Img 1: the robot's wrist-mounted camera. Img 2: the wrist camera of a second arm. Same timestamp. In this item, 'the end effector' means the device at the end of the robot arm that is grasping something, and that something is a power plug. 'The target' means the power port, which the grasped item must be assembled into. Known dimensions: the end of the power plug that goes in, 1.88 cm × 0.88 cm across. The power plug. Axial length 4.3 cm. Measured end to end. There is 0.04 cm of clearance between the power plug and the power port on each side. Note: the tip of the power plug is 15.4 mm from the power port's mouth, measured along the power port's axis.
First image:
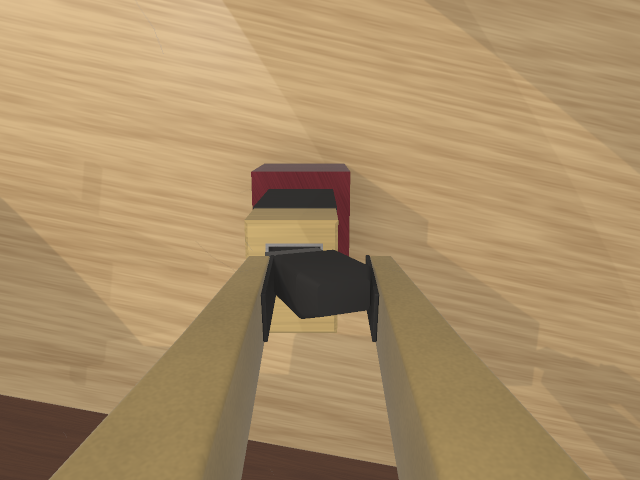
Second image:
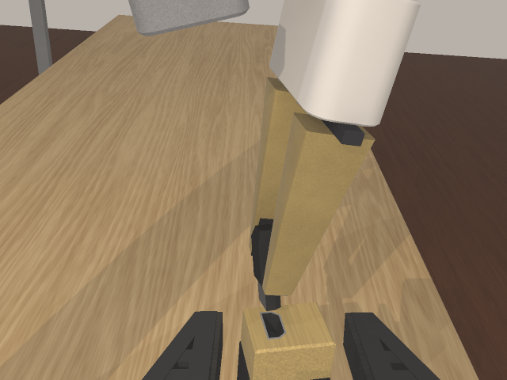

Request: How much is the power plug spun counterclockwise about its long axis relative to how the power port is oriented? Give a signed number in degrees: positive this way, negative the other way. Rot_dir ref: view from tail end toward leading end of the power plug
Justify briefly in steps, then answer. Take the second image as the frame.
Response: Across its leading end, its midline runs from (262, 305) to (278, 303)
Matched to the power port, that would run from (262, 305) to (278, 303)
So it's rolled about 0°
Answer: 0
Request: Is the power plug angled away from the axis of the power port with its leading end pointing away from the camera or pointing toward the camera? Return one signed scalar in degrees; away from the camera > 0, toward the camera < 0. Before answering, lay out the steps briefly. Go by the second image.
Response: If it were straight, the power plug would be seen about 49° from end-on
It's seen about 69° from end-on
Its tail end leans 69 - 49 = 20° away from the camera, so its leading end points toward the camera
Answer: -20
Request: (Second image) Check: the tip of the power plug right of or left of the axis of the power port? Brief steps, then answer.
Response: Leading end at (270, 304), power port at (273, 324)
Gap along the axis ≈ 15.4 mm
Pushed straight in, it lands at (268, 325)
Its miss has a component of 5.1 px left
Scale that way ≈ 1.77 px/mm
Offset = 5.1 / 1.77 = 2.9 mm
Answer: left
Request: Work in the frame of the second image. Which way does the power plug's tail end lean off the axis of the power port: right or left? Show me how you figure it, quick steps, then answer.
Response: Leading end at (270, 304)
30 mm back along its center line: (266, 251)
If it were straight, that would be at (274, 260)
The difference has a component of 9.3 px left
At about 1.88 px/mm, that's 9.3 / 1.88 = 4.9 mm
Its tail end leans asin(4.9 / 30) = 9° that way, so its leading end points right
Answer: left
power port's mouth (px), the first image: (294, 258)
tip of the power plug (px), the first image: (291, 262)
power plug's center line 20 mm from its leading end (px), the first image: (312, 276)
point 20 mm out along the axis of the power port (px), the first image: (291, 274)
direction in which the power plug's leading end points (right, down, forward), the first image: [-0.37, -0.16, 0.92]
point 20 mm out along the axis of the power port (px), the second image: (276, 297)
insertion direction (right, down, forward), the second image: [-0.06, 0.87, 0.48]
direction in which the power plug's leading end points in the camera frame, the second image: [0.07, 0.99, 0.14]
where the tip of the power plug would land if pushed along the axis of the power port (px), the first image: (294, 250)
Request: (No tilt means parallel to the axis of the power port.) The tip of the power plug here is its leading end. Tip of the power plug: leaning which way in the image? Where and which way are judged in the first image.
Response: Left
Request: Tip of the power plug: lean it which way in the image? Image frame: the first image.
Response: Right
